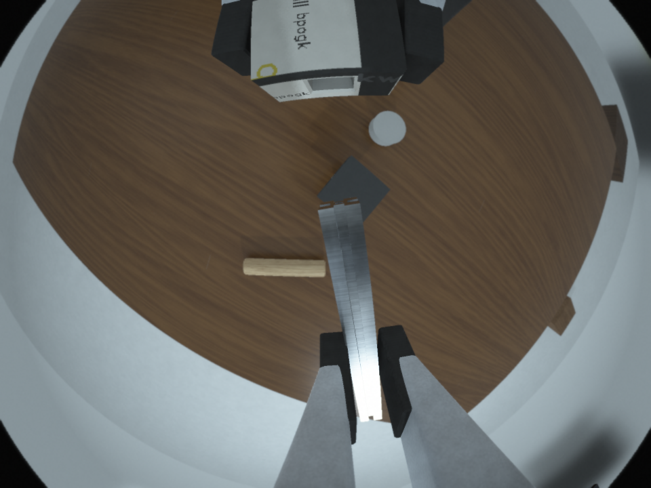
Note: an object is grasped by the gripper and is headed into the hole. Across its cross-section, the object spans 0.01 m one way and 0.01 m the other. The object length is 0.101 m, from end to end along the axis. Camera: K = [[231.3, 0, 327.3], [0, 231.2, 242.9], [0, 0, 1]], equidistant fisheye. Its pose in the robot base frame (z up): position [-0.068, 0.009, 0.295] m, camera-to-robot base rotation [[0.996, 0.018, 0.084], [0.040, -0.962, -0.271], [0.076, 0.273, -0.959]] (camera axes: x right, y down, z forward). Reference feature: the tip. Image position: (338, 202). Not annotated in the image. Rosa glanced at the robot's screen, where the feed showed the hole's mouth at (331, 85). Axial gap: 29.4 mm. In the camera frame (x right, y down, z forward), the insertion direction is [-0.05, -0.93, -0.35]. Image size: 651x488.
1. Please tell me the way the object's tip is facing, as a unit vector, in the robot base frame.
[-0.23, 0.97, 0.05]
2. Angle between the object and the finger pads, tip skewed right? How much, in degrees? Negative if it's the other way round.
-6.3
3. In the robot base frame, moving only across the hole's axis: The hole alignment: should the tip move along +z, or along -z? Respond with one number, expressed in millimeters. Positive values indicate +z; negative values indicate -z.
2.3
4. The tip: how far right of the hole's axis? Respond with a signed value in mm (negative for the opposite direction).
0.1
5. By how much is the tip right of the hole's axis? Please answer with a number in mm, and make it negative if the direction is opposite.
0.1
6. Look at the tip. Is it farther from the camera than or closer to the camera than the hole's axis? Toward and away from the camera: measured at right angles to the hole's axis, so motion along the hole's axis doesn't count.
Farther
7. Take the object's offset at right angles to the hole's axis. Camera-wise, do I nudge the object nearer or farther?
nearer
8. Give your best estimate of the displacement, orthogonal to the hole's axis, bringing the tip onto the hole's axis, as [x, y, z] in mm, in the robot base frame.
[-0.4, -0.2, 2.3]
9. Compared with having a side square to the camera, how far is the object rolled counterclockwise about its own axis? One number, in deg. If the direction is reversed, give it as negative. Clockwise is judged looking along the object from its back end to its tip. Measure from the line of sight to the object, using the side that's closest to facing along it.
1.2
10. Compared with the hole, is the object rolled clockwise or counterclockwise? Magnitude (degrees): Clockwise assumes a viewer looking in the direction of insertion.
Clockwise, 2.4 deg
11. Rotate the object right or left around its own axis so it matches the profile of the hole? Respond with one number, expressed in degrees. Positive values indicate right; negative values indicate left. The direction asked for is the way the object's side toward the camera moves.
-2.4
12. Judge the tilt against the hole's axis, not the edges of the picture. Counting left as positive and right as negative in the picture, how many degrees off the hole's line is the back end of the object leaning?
-7.4°
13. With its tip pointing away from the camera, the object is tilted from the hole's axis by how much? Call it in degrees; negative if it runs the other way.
0.5
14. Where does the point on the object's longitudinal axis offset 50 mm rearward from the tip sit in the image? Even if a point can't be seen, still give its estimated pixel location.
(361, 346)
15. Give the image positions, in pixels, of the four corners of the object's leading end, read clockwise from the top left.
(320, 202), (356, 196), (360, 203), (317, 210)
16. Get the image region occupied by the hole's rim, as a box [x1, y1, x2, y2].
[306, 77, 354, 93]
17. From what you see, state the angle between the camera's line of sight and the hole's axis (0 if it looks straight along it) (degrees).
71.6 deg
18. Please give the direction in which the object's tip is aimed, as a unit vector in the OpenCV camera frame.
[-0.18, -0.93, -0.33]
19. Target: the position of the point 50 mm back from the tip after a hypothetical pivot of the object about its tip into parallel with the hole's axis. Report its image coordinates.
(343, 346)
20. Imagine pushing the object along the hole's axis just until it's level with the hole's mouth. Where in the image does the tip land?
(332, 88)
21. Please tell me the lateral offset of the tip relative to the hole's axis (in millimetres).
2.3 mm
